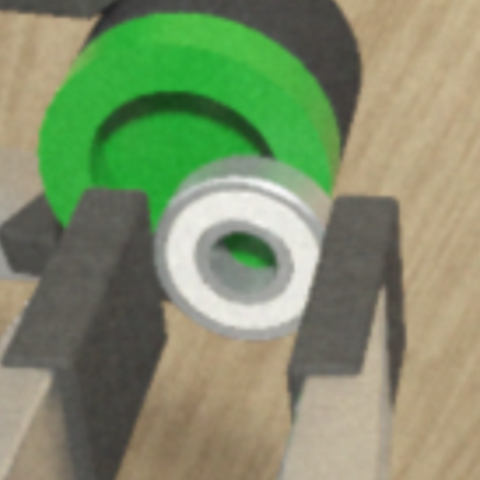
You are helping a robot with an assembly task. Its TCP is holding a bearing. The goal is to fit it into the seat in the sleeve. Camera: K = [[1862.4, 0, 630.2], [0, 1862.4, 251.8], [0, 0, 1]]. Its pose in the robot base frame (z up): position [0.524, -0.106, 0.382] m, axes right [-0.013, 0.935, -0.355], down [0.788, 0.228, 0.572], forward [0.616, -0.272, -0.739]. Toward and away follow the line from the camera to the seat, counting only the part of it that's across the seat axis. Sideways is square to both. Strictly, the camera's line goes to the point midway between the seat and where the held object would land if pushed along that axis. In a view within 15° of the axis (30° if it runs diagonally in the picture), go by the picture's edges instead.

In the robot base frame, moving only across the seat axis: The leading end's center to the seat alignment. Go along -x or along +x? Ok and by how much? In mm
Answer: -x, 6.2 mm
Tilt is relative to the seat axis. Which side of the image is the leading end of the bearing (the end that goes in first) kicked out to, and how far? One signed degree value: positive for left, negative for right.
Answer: -4°
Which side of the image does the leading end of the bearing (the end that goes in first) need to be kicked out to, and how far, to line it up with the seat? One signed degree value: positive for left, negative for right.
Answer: 4°
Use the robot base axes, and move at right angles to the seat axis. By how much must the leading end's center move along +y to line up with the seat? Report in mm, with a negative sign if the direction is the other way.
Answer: -6.1
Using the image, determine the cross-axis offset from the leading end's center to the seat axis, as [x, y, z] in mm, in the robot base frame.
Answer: [-6.2, -6.1, 1.7]
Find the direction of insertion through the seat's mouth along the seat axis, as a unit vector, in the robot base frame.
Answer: [0.08, -0.34, -0.94]
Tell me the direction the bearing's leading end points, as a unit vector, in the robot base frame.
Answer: [0.19, -0.30, -0.93]
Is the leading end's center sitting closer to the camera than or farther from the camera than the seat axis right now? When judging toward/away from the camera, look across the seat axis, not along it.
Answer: farther
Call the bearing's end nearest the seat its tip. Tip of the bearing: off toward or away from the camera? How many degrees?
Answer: Away, 5°
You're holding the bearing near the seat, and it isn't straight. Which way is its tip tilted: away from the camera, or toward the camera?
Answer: away
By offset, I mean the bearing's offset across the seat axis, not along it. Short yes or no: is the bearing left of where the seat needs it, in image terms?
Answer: No
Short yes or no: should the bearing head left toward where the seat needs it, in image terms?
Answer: Yes
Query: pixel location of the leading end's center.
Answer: [256, 238]
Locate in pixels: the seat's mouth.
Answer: [184, 174]
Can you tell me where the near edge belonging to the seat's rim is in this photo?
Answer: [211, 97]
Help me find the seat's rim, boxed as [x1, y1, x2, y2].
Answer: [89, 90, 279, 253]
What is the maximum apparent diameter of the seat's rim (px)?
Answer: 195 px
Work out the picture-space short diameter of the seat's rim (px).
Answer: 157 px
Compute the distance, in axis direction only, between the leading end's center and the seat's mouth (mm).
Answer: 1.2 mm
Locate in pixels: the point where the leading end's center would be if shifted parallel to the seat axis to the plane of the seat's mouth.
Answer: [258, 231]
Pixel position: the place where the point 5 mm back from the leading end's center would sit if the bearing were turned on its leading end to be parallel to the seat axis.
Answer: [246, 267]
